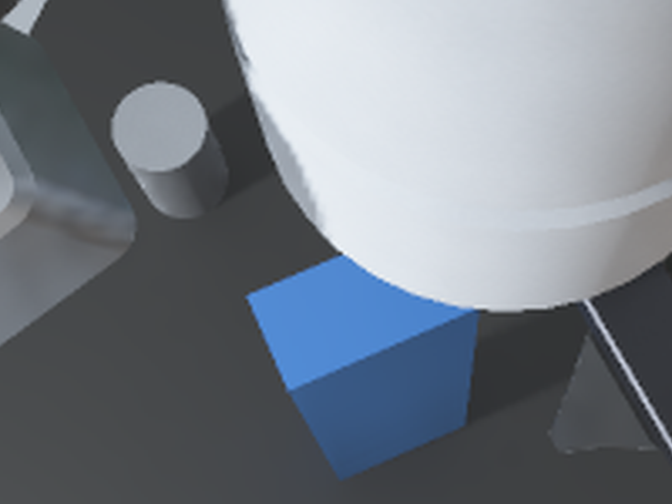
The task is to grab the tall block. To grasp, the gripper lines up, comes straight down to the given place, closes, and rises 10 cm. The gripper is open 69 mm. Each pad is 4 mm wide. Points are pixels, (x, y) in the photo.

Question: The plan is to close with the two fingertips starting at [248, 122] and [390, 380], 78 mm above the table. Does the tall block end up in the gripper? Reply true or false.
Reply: false
